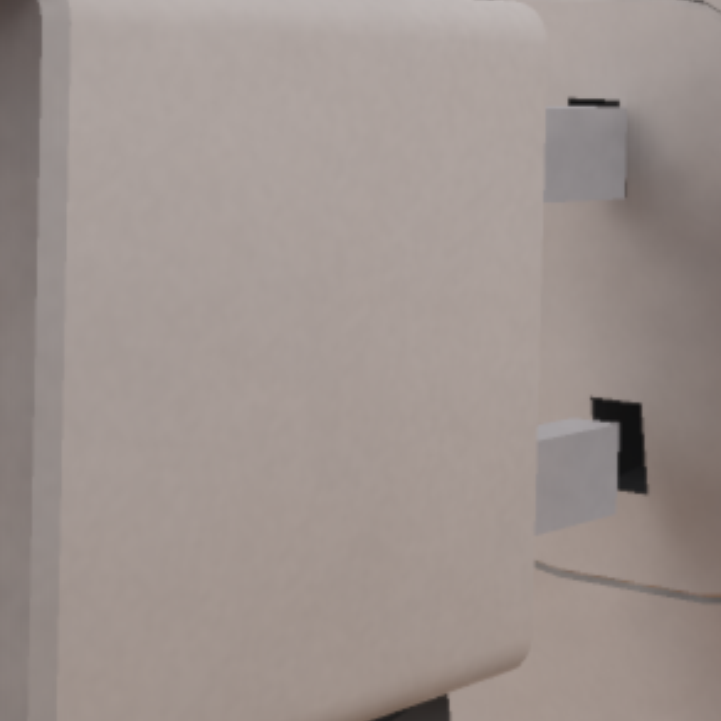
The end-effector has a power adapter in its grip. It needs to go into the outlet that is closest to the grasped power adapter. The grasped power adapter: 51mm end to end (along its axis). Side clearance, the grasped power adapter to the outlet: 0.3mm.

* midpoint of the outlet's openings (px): [608, 298]
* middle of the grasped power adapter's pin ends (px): [603, 308]
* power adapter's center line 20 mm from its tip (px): [395, 335]
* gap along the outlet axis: 2.4 mm
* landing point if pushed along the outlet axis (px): [624, 300]
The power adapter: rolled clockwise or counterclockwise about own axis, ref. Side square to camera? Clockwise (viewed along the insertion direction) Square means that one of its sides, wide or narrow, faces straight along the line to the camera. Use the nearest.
clockwise
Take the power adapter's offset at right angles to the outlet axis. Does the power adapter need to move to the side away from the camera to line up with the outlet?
Yes
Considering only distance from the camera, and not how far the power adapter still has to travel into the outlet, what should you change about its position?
Move it farther from the camera
